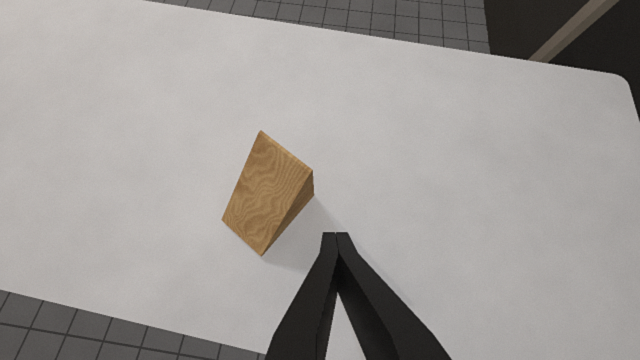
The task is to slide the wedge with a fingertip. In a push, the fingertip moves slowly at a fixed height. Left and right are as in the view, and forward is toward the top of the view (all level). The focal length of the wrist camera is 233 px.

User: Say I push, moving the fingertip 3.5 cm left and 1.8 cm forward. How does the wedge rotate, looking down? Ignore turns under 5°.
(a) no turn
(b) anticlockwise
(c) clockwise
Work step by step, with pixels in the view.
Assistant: The push goes from [335, 250] to [277, 219].
In the view, it goes mostly left.
The center of mass is at [272, 192].
The push's line passes below the center of mass.
Pushing left, below the center of mass, turns it clockwise.
Answer: c
